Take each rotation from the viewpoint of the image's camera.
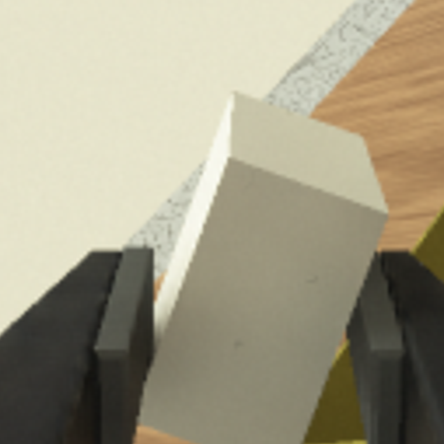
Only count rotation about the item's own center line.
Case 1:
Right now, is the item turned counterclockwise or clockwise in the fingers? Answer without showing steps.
Clockwise
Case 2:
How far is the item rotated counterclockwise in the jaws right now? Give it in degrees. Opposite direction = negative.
-20
